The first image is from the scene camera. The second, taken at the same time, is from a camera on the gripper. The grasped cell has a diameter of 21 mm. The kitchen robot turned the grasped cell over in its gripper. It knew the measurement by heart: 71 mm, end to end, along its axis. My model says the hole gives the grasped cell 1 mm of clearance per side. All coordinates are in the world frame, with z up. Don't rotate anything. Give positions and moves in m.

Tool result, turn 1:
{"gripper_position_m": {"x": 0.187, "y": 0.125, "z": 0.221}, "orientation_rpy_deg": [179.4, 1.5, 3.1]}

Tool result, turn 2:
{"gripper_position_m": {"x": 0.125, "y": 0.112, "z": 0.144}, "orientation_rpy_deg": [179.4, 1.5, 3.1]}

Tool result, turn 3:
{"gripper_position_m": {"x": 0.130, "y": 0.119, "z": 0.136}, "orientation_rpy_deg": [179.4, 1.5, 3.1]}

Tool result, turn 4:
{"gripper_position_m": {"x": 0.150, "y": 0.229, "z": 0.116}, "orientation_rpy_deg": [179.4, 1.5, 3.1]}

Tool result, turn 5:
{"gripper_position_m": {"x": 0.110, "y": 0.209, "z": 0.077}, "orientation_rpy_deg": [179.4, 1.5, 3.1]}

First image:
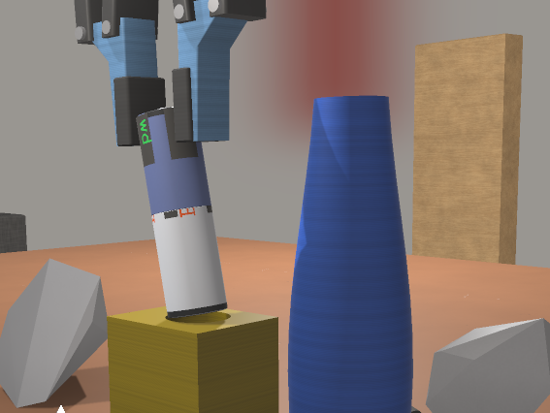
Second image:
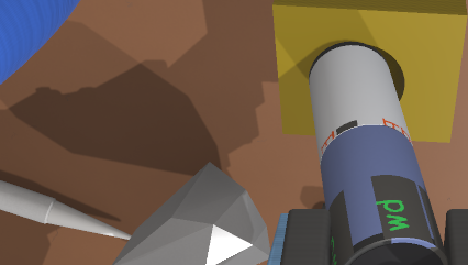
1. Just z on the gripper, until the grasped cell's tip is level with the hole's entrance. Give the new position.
{"x": 0.110, "y": 0.209, "z": 0.075}
